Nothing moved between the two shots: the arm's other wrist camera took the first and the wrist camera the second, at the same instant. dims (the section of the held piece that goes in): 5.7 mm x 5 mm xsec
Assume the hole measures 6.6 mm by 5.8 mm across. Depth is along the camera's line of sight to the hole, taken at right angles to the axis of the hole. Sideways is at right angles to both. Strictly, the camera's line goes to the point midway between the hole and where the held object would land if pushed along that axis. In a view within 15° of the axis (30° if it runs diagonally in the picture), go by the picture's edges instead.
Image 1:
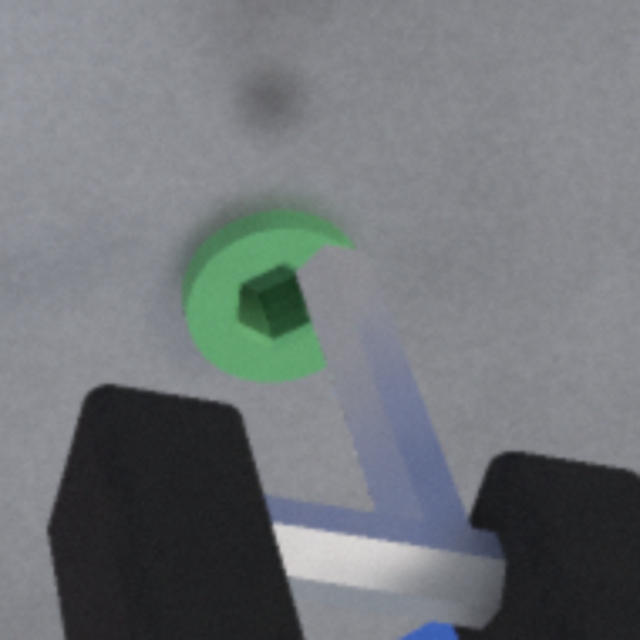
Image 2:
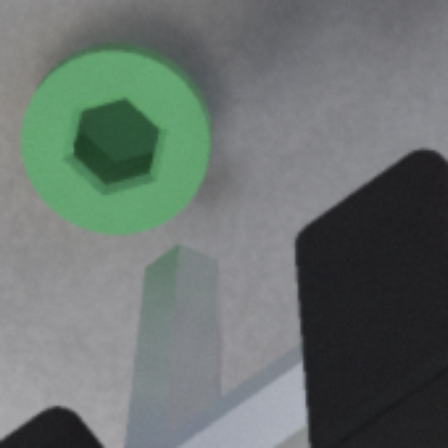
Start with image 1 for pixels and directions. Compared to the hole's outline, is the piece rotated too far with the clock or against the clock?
against
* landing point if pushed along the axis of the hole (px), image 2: [194, 240]
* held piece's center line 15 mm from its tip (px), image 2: [179, 361]

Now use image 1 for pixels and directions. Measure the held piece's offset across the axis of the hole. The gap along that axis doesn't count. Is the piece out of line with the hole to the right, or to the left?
right

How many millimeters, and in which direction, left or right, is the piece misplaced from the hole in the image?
4.5 mm, right
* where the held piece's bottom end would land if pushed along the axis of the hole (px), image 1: [308, 202]
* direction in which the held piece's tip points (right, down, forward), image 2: [0.00, -0.26, 0.97]
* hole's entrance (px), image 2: [115, 143]
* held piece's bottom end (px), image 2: [184, 281]
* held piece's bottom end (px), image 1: [334, 275]

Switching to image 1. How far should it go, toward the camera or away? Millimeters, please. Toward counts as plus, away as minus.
-7.9 mm

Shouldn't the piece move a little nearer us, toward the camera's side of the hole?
No
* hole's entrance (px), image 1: [278, 306]
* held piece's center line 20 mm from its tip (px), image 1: [391, 432]
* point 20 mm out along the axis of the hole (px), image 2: [82, 223]

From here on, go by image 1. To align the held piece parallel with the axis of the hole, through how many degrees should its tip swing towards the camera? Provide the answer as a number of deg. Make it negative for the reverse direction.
3.2

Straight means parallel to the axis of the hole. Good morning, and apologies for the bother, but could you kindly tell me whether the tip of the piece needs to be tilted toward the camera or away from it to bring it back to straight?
Toward
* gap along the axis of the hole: 9.7 mm
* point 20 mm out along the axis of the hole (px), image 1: [331, 468]

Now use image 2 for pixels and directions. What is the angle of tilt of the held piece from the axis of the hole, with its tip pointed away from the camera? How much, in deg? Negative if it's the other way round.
-0.1
